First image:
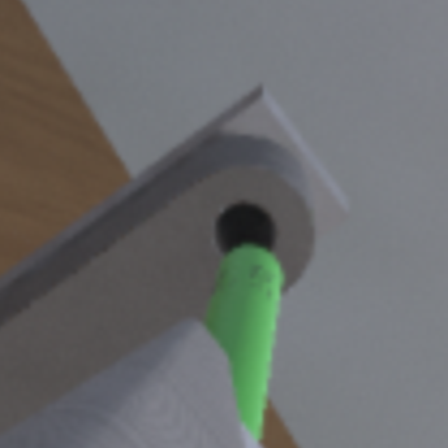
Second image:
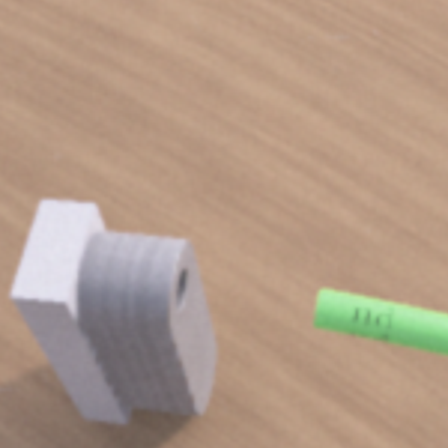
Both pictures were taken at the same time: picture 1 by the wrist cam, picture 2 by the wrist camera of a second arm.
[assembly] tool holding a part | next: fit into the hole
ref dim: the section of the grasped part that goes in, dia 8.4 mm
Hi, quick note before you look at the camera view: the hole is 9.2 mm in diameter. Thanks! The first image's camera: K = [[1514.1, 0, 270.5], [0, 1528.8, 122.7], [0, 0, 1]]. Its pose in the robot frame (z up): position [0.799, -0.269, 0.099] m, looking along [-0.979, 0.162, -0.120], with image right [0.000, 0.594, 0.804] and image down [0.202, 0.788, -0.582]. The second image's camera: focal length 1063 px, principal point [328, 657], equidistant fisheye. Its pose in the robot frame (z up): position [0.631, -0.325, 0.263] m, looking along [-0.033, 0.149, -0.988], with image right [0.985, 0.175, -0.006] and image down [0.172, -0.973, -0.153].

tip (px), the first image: [249, 277]
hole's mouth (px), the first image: [243, 233]
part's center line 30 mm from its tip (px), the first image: [233, 357]
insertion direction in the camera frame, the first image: [0.00, -0.20, 0.98]
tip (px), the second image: [317, 308]
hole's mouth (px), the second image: [182, 290]
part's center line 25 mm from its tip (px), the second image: [434, 332]
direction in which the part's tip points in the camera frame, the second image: [-0.98, -0.21, 0.00]
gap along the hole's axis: 30.1 mm
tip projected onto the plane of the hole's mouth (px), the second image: [179, 289]
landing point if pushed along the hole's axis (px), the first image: [252, 216]
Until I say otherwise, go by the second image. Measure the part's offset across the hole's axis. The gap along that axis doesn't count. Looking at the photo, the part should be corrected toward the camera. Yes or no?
No
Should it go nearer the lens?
No
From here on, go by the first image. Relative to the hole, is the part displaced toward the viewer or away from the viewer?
Toward the viewer
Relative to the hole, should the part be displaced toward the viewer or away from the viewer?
Away from the viewer
